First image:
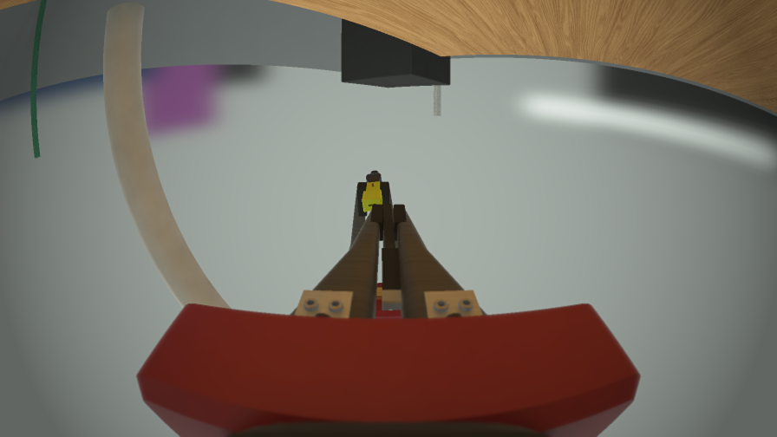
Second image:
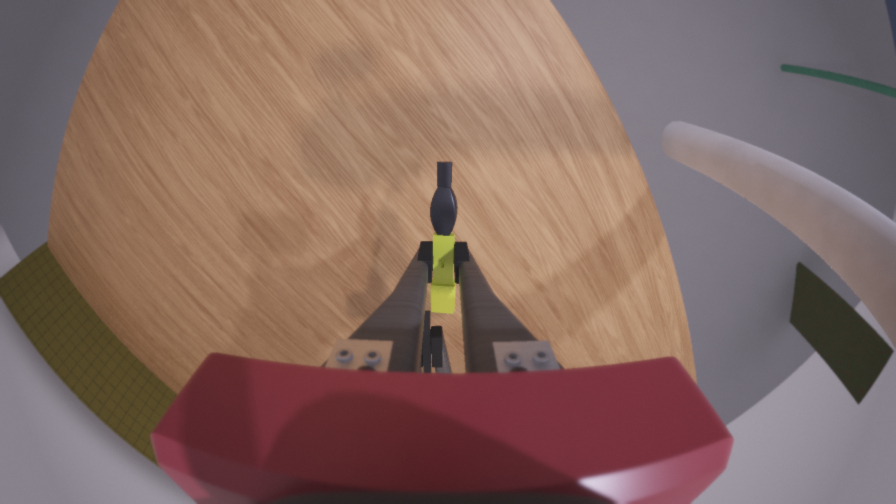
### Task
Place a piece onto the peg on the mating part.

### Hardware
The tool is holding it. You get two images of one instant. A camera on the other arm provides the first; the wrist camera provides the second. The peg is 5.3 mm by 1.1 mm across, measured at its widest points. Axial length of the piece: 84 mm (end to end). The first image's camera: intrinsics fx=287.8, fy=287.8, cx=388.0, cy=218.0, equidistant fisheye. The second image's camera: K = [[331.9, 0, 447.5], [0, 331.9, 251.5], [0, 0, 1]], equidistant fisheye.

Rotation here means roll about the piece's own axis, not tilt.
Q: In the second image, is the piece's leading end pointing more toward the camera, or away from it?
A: Away
